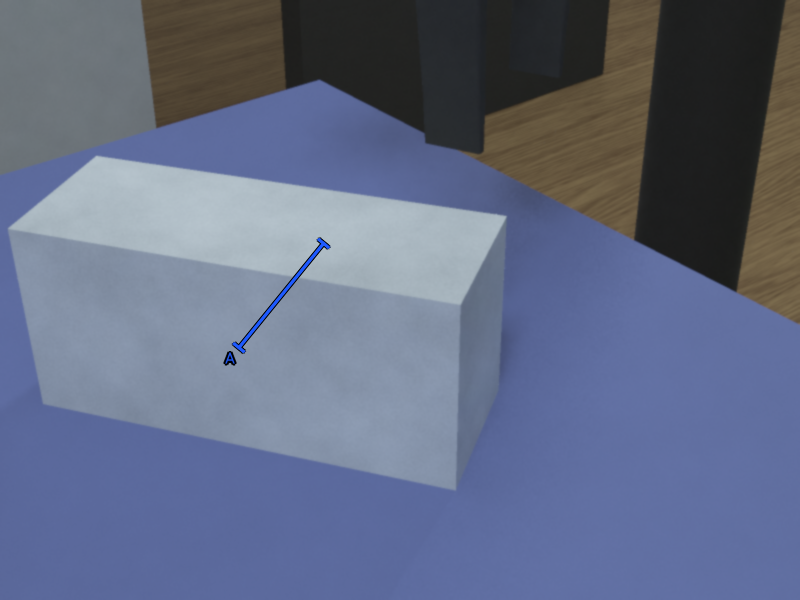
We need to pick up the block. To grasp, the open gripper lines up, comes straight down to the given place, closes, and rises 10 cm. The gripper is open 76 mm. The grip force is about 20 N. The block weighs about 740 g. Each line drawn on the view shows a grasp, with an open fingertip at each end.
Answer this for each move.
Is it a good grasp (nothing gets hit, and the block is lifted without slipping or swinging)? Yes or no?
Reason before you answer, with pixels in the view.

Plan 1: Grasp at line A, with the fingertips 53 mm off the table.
Open fingertips: (238, 347) and (323, 243)
Way in: clear.
The fingers overlap it by 26 mm from their tips.
Width at the pads: 62 mm
Once gripped, the pads press on it head-on.
Weight: about 740 g
Center of mass: (265, 313), 10 mm horizontally from the middle of where it's gripped
The pads can hold that.
Answer: Yes
